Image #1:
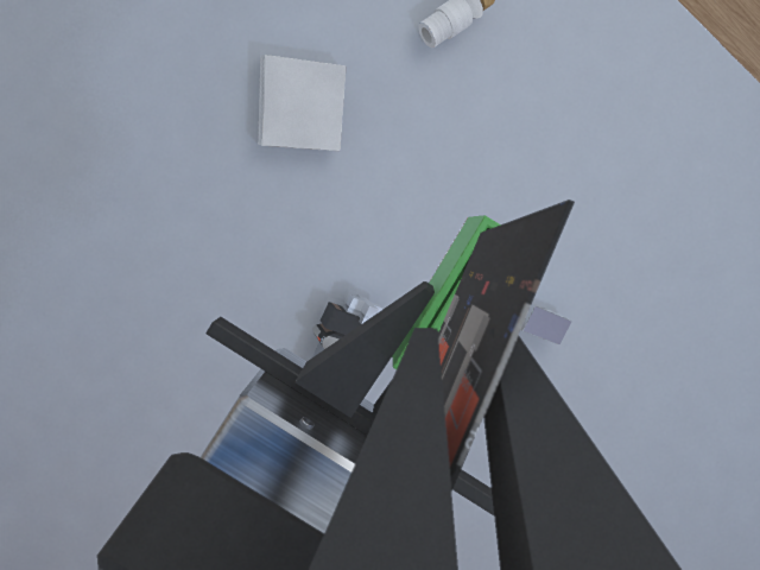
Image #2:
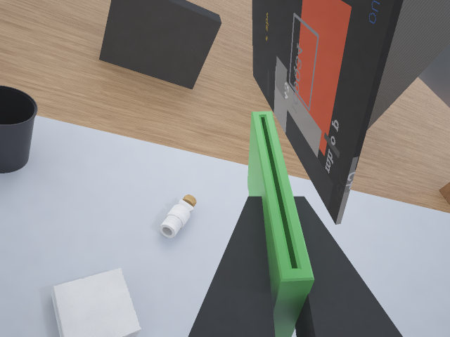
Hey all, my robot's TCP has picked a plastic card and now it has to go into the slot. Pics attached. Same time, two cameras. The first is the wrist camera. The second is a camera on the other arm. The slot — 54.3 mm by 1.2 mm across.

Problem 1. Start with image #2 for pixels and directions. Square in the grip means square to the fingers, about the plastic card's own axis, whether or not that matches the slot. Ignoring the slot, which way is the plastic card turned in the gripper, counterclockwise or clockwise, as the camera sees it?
It's turned clockwise in the gripper.
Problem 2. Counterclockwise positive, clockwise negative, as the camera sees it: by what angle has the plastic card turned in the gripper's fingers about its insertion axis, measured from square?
-22°
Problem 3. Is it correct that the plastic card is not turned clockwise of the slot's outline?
Yes
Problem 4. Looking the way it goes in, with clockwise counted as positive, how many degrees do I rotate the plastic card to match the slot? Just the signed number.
+8
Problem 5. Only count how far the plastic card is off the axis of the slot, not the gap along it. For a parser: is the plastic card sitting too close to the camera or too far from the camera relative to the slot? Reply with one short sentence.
It is too close to the camera.
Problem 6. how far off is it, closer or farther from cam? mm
closer, 4 mm
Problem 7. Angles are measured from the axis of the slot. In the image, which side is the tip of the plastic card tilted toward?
Right
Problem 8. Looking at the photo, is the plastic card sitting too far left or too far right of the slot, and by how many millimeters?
Too far right, 1 mm
